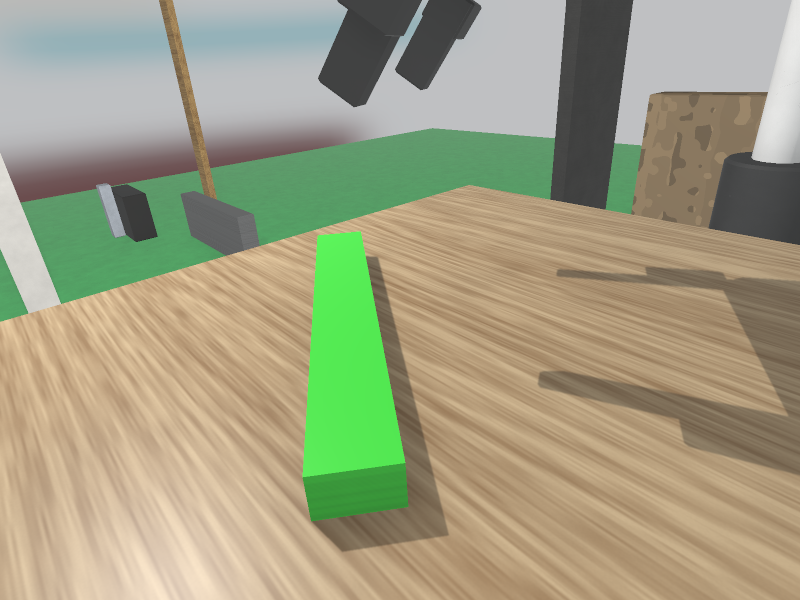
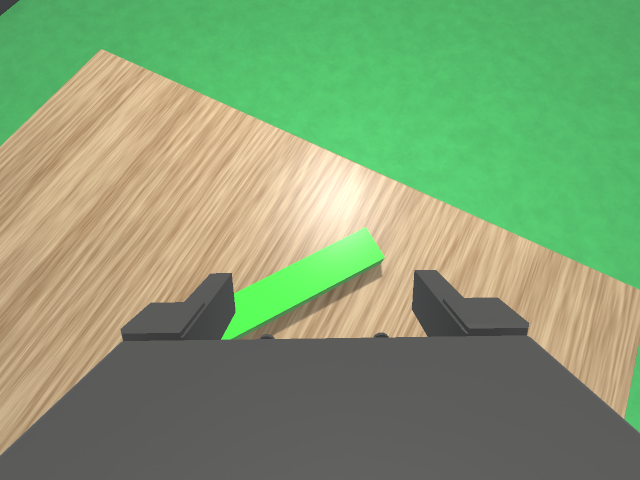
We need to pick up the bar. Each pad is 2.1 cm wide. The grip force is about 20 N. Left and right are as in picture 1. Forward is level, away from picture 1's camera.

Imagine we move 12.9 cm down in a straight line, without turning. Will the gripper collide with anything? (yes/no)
yes
